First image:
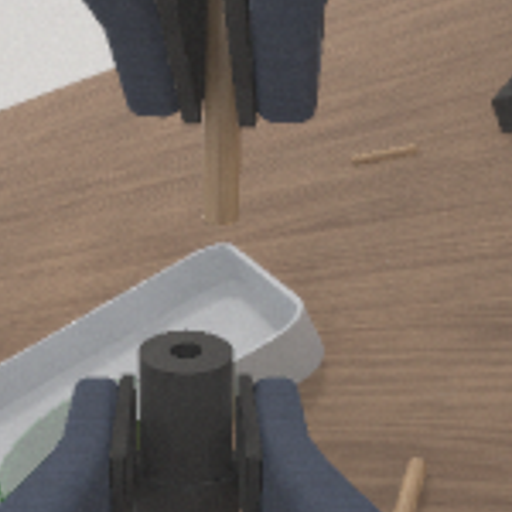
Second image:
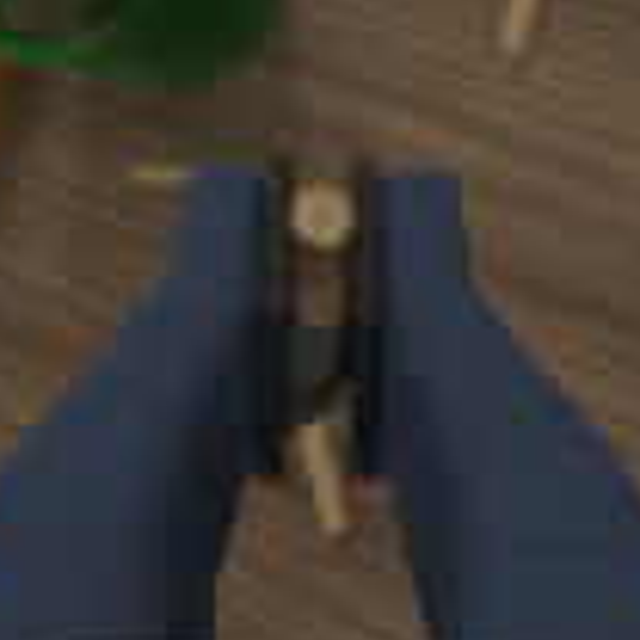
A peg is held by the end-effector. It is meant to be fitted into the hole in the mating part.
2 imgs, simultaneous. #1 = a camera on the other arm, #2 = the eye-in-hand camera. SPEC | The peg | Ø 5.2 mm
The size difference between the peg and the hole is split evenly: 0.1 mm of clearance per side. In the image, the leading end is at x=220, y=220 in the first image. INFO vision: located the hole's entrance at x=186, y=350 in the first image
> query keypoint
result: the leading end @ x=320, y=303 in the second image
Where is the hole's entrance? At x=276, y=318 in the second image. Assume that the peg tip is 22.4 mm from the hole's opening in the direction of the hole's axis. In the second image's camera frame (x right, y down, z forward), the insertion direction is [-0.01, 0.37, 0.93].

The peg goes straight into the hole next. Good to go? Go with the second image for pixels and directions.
Not yet. Move the peg 5.4 mm left and 2.2 mm up in the image. Then slide it straight in.
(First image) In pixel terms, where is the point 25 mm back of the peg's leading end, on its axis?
x=224, y=42
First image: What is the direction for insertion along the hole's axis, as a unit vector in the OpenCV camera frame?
[0.00, 0.93, 0.37]
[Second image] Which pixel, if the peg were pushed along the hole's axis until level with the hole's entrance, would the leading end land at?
x=321, y=337
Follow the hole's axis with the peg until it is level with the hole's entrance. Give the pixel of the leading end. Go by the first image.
x=218, y=359
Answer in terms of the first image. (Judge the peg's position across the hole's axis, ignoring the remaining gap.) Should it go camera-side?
No.
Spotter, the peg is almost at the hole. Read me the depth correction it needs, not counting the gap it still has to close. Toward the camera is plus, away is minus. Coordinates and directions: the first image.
-3.0 mm
